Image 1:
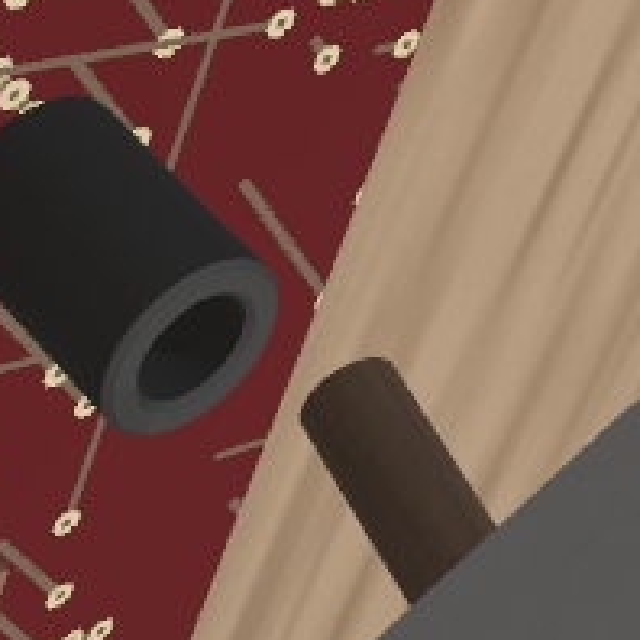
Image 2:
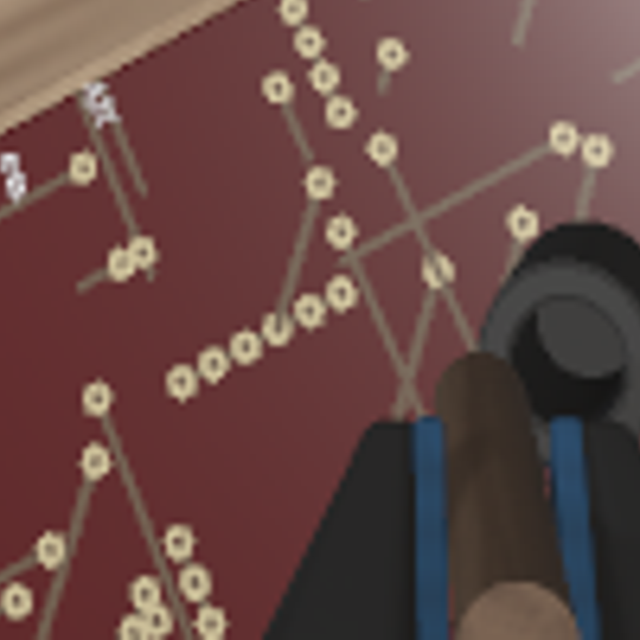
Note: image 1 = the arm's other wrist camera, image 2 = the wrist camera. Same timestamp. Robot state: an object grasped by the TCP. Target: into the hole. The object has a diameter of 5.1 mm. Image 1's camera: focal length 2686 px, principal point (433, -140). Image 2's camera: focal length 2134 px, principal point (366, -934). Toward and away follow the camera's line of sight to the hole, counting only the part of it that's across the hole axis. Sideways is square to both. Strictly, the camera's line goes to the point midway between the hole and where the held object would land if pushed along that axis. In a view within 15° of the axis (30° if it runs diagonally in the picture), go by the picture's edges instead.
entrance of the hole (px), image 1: (196, 352)
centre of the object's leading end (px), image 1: (347, 395)
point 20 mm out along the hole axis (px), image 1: (465, 635)
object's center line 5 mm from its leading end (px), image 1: (399, 478)
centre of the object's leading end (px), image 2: (480, 405)
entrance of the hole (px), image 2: (567, 365)
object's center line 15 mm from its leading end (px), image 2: (497, 512)
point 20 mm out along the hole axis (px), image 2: (527, 460)
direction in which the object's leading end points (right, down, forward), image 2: [0.00, 0.27, 0.96]
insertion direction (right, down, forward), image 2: [0.18, 0.33, 0.92]
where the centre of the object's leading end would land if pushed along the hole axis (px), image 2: (500, 369)
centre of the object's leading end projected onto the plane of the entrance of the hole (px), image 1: (241, 287)

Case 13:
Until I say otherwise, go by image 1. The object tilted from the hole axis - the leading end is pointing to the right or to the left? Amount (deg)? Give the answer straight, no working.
11° right

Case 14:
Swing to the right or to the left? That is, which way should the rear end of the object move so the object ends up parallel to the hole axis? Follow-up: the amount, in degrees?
11° right

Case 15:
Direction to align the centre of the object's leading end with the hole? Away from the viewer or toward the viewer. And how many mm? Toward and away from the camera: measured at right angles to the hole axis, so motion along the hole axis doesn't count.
1.3 mm away

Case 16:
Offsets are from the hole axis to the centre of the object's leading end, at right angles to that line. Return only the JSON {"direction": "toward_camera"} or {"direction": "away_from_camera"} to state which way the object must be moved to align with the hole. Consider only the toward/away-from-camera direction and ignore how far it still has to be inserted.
{"direction": "away_from_camera"}

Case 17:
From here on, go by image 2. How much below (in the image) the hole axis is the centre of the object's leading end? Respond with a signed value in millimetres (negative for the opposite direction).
+0.3
